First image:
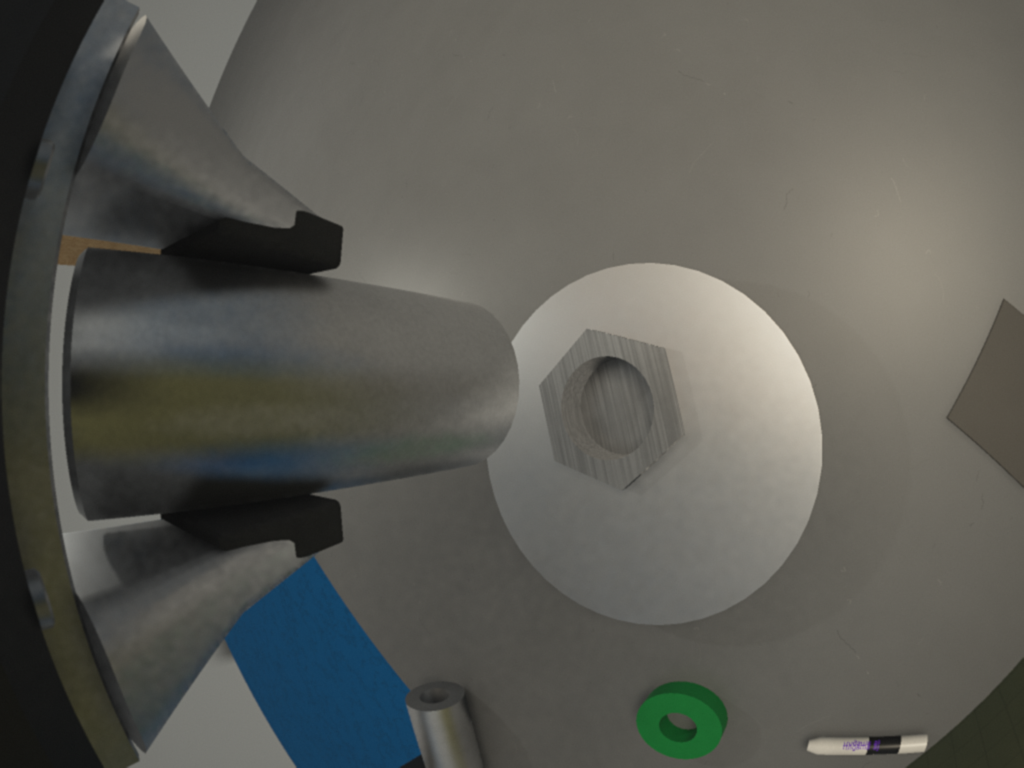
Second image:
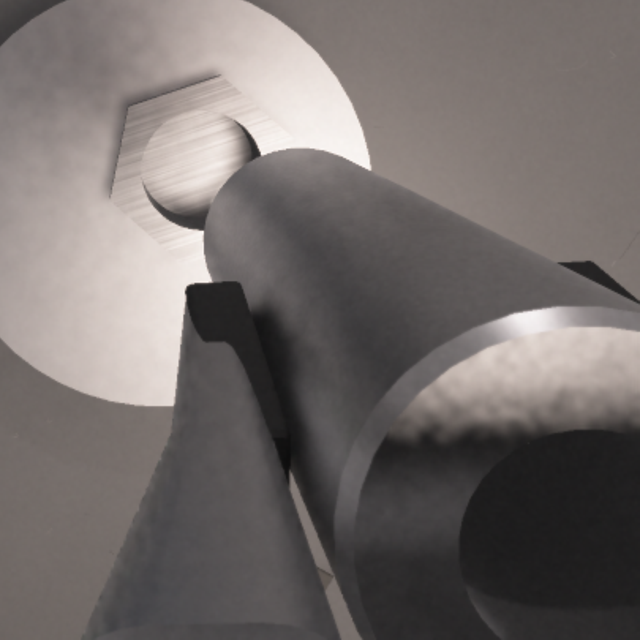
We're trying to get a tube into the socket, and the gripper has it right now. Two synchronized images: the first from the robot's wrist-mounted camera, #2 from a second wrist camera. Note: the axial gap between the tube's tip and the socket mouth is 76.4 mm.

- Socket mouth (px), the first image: (605, 408)
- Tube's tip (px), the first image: (453, 384)
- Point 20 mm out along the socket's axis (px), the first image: (578, 411)
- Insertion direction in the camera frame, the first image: [0.61, 0.00, 0.79]
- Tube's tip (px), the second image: (300, 243)
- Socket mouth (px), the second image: (201, 170)
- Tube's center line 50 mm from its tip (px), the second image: (421, 372)
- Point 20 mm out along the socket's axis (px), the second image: (211, 184)
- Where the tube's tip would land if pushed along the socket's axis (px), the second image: (230, 168)
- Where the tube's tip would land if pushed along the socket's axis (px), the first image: (604, 384)
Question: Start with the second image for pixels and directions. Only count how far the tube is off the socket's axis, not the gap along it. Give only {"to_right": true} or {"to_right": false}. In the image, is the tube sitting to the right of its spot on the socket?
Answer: {"to_right": true}
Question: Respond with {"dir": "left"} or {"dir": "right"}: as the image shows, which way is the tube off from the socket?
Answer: {"dir": "right"}
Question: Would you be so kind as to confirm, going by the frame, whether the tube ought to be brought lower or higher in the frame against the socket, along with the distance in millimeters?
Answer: Lower, 1.0 mm
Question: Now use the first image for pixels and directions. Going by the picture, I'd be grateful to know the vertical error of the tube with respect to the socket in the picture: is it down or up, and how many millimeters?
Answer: Up, 8.8 mm
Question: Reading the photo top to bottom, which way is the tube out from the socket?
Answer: Toward the top
